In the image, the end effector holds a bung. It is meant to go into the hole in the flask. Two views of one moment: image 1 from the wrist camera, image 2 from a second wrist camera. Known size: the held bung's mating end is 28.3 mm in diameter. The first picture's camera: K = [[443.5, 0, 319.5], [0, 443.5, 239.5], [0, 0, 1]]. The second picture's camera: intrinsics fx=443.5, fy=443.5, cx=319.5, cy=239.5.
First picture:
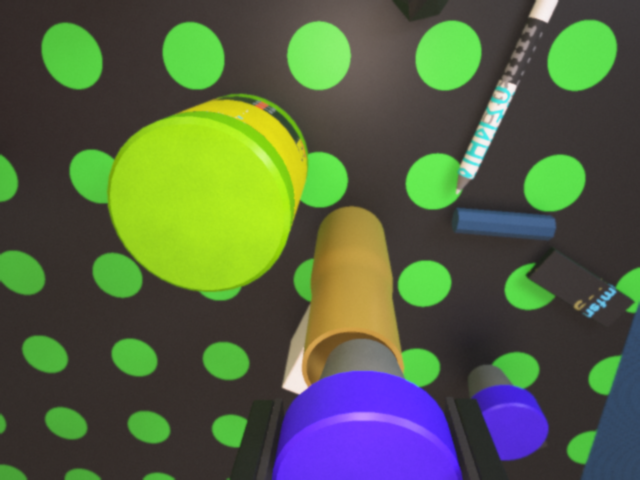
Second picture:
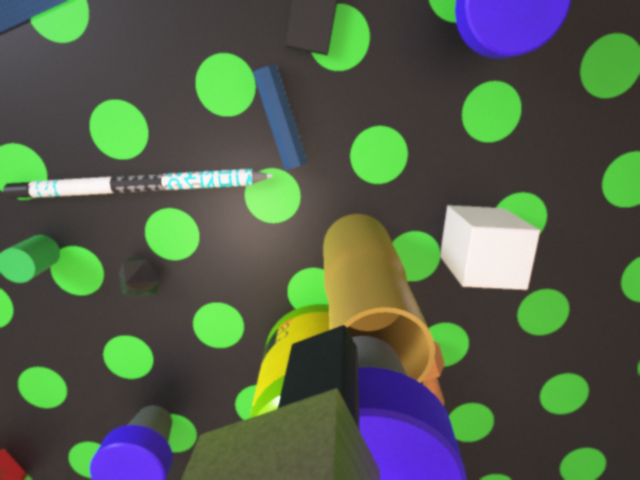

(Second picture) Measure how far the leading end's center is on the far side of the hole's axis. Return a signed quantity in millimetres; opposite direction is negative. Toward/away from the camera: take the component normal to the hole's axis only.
-1.5
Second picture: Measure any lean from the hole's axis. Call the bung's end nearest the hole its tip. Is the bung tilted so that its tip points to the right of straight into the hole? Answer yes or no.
yes
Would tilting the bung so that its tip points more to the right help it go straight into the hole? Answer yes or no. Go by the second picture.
no
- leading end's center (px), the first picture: (361, 370)
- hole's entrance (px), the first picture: (352, 370)
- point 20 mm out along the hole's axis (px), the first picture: (352, 418)
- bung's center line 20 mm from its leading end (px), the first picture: (363, 419)
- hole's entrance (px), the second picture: (382, 354)
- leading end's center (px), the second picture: (363, 368)
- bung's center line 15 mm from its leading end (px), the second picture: (365, 402)
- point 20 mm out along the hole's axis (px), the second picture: (392, 395)
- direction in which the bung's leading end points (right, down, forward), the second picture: [0.07, -0.33, 0.94]
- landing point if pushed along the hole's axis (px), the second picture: (361, 354)
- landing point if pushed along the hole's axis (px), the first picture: (360, 354)
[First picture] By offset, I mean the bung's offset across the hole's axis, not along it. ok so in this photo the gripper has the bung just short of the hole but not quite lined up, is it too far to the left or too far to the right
too far to the right
